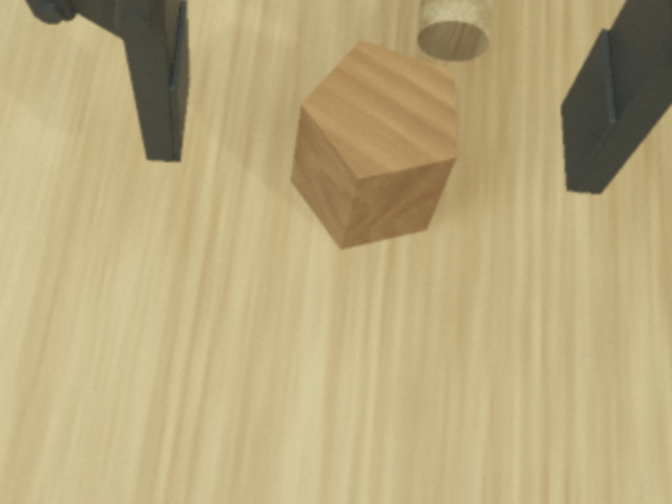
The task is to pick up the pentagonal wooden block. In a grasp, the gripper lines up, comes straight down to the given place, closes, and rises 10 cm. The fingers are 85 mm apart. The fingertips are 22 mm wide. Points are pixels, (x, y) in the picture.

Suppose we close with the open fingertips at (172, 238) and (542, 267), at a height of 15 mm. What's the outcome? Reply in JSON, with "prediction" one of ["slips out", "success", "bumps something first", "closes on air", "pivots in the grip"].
{"prediction": "slips out"}
